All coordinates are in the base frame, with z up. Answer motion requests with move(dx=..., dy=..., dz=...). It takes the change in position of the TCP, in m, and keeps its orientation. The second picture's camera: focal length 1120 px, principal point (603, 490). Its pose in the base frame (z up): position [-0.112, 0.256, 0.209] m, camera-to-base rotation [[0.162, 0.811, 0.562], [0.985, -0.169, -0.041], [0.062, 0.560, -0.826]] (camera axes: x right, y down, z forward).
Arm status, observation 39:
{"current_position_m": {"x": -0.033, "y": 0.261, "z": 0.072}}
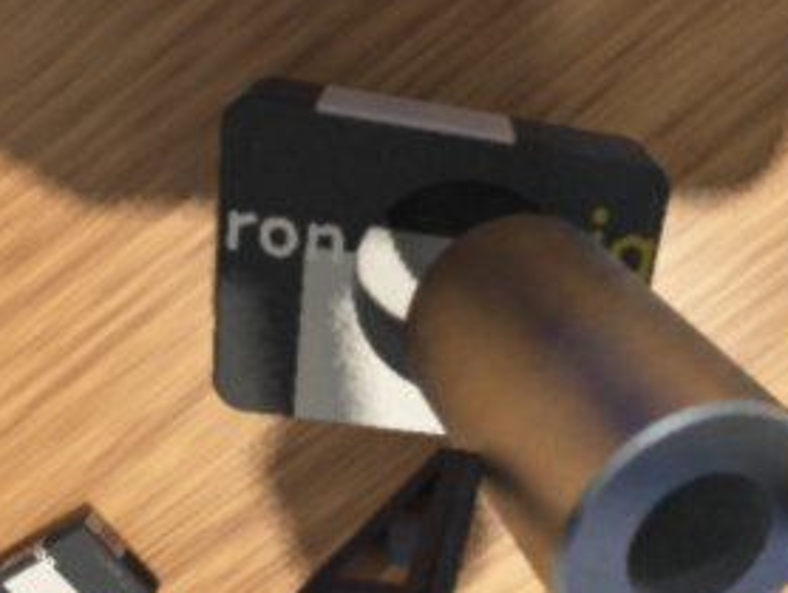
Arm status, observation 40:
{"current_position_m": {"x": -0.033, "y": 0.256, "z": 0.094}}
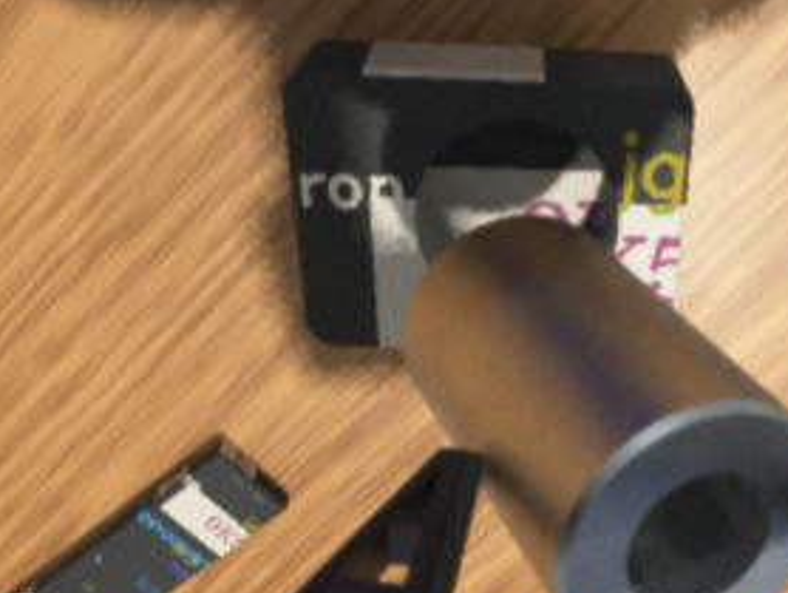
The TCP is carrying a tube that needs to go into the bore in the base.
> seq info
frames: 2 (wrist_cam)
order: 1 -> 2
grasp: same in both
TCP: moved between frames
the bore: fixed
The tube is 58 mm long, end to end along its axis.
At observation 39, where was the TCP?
{"x": -0.033, "y": 0.261, "z": 0.072}
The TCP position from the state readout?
{"x": -0.033, "y": 0.256, "z": 0.094}
